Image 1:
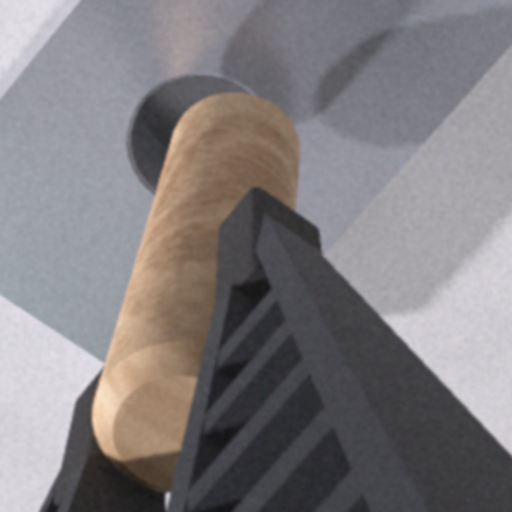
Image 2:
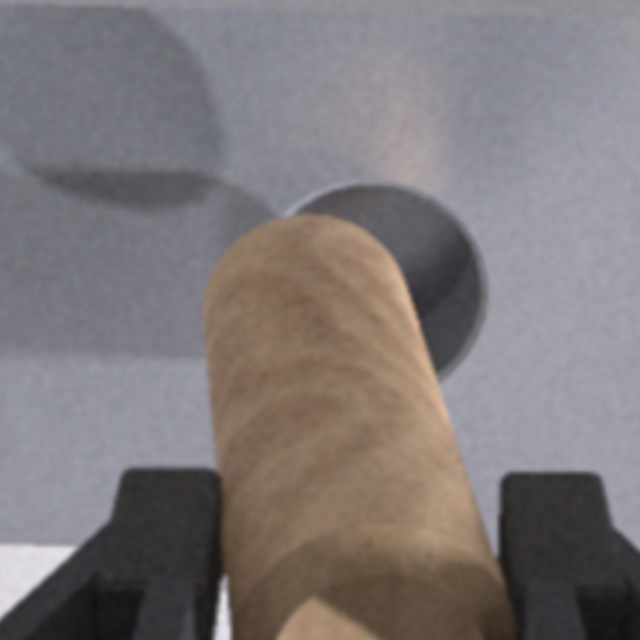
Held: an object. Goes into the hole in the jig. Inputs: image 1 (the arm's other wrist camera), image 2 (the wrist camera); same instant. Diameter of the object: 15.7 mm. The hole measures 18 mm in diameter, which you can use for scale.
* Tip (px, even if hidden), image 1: [237, 144]
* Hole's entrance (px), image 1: [201, 142]
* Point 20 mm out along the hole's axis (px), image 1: [197, 206]
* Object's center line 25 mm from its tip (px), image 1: [218, 244]
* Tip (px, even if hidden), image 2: [303, 303]
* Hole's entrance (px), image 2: [368, 294]
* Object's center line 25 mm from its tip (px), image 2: [329, 432]
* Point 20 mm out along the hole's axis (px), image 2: [368, 381]
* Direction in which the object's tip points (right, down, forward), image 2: [-0.04, -0.39, 0.92]
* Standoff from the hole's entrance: 8 mm
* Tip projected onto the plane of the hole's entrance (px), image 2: [305, 271]
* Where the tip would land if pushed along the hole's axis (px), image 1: [237, 121]
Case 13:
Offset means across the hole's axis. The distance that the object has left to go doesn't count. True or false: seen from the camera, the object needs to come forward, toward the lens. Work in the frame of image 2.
False
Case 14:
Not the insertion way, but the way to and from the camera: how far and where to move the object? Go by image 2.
2 mm farther from the camera
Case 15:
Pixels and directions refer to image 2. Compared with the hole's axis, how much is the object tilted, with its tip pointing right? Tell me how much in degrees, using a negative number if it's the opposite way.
-6
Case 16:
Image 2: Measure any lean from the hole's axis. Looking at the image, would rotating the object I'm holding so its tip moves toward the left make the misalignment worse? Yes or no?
Yes
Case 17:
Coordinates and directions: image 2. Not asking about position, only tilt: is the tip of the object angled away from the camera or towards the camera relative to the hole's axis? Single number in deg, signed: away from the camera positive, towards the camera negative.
-1
